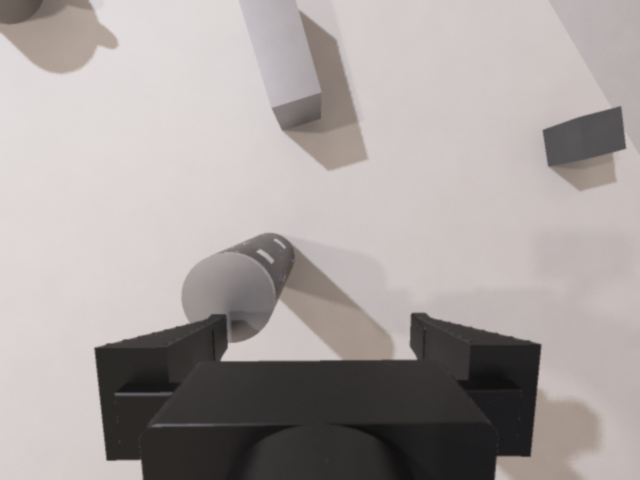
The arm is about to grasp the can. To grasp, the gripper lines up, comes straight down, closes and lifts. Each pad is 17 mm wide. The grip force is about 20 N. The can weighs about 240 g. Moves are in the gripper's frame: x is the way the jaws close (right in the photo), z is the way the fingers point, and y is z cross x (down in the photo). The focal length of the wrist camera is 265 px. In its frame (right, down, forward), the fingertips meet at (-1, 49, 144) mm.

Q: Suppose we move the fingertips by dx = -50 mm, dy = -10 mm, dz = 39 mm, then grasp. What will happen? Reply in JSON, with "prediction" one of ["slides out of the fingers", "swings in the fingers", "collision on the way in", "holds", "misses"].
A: {"prediction": "holds"}
